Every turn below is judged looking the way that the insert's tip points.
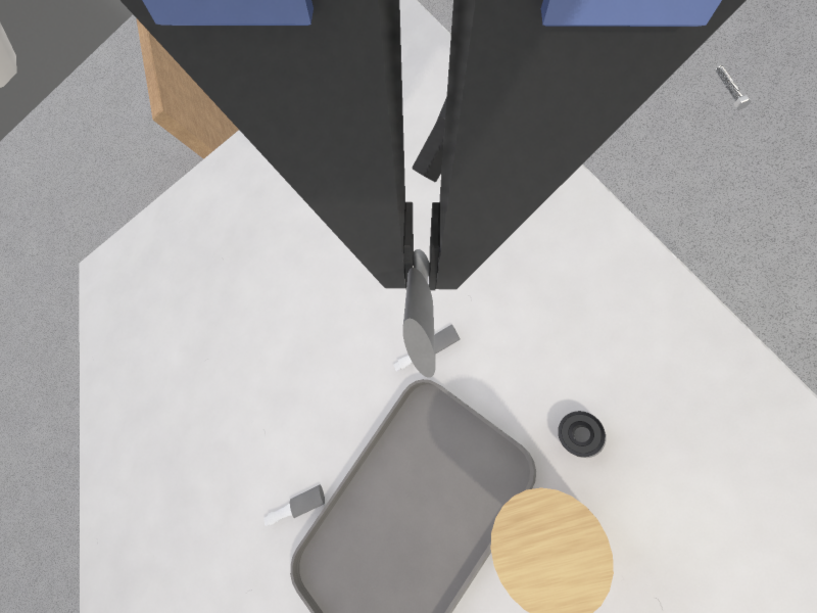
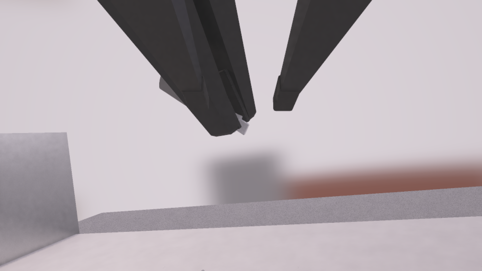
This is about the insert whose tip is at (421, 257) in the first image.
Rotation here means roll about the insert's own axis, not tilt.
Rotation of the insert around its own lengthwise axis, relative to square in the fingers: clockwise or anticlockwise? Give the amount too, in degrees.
Anticlockwise, 19°
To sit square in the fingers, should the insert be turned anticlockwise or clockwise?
Clockwise
